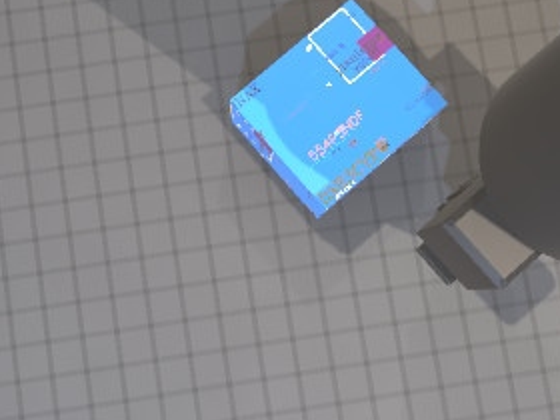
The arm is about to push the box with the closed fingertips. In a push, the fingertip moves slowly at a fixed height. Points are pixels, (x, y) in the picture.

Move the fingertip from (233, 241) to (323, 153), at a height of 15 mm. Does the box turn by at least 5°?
Yes
